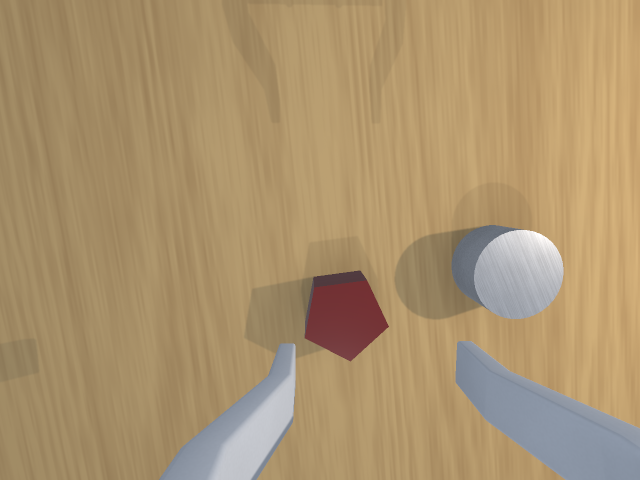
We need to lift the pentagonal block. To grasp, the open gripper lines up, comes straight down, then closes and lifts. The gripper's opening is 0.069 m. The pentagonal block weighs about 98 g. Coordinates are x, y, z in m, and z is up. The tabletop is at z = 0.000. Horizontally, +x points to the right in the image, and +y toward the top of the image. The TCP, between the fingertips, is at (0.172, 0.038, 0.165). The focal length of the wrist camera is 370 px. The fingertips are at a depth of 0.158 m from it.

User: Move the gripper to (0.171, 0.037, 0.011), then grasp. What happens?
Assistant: It's held firmly, and lifts cleanly.

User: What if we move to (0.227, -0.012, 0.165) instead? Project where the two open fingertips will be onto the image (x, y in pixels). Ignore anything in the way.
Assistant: (418, 470) and (570, 466)

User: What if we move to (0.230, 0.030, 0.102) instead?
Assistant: (395, 329) and (508, 328)

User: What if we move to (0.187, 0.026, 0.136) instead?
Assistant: (327, 362) and (462, 361)

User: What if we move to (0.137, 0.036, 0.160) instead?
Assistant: (214, 366) and (372, 363)
